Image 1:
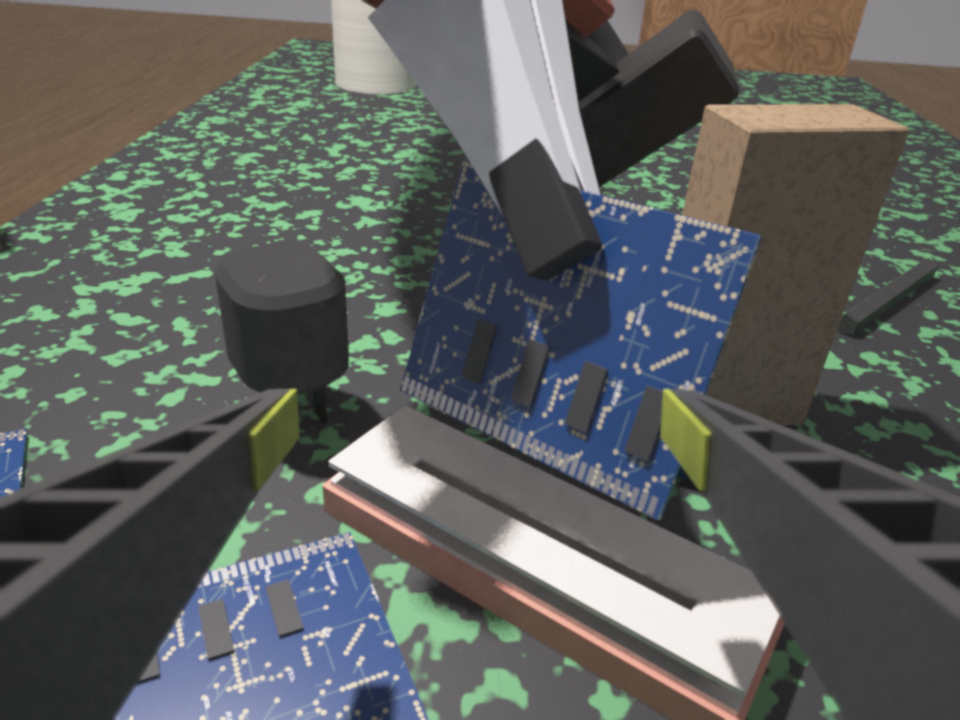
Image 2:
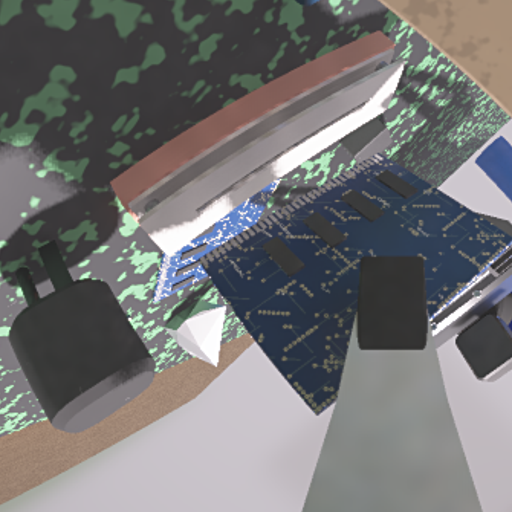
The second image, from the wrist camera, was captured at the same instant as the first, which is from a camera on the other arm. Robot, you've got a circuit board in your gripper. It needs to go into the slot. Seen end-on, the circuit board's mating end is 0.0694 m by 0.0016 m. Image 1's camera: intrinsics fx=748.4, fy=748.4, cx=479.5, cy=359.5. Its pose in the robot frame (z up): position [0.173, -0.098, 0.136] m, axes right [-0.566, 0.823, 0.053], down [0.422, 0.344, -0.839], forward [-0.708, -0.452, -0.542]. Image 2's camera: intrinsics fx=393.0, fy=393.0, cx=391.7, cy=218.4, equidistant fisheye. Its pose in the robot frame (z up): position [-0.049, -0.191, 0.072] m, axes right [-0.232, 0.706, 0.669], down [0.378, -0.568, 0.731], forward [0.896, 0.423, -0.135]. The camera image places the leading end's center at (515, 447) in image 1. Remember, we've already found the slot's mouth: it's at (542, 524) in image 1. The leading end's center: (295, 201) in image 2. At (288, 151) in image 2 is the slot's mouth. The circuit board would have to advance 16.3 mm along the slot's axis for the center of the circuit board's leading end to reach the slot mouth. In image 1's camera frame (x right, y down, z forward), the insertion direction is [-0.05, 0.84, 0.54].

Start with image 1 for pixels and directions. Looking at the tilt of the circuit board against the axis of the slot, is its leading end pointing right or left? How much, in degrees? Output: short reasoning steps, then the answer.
Leading end at (515, 447)
50 mm back along its center line: (586, 223)
If it were straight, that would be at (537, 233)
The difference has a component of 47.1 px right
At about 5.21 px/mm, that's 47.1 / 5.21 = 9.0 mm
Its tail end leans asin(9.0 / 50) = 10° that way, so its leading end points left
Answer: Left, 10°
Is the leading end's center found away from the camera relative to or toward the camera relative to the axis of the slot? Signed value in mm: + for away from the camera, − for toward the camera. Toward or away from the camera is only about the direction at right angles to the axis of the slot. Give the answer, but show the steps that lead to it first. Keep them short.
Image 1: leading end at (515, 447), slot at (542, 524)
Image 2: leading end at (295, 201), slot at (288, 151)
Let g be the gap along the axis, d the offset away from image 1's camera, and s the offset to the right in image 1
s ≈ -7.8 mm
In image 1 it looks 15.2 mm out along the axis: 0.71 g + 0.7 d + 0.02 s = 15.2
In image 2 it looks 12.9 mm out along the axis: 0.91 g - 0.42 d - 0.05 s = 12.9
Solving: g = 16.3 mm, d = 5.4 mm
Answer: 5.4
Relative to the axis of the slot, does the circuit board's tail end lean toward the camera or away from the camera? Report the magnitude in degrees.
Away, 23°
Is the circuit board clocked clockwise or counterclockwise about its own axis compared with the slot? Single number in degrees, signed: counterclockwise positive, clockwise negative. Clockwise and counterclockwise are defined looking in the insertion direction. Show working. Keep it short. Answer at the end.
Across its leading end, its midline runs from (405, 392) to (653, 516)
Matched to the slot, that would run from (396, 393) to (659, 513)
So it's rolled about 6° clockwise
Answer: -6
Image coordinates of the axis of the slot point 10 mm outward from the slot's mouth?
(546, 490)
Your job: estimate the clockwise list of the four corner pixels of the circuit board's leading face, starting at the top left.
(403, 392), (407, 392), (654, 516), (651, 517)
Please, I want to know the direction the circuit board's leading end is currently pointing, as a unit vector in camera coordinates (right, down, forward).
[-0.28, 0.94, 0.19]
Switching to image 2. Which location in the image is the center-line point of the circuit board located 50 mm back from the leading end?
(413, 302)
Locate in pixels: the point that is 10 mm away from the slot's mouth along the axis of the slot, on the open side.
(306, 172)
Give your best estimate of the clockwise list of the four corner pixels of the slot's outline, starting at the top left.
(196, 210), (368, 100), (366, 106), (198, 215)
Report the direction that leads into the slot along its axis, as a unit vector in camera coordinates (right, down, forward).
[-0.67, -0.73, 0.14]
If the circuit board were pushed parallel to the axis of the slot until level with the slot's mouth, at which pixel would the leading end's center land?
(265, 164)
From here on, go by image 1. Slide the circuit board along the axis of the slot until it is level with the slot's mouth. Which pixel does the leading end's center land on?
(510, 503)
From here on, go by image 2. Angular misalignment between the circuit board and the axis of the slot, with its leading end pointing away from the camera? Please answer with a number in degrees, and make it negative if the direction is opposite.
24
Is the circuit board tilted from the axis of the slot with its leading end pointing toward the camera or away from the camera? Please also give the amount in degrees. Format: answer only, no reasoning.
Away, 24°
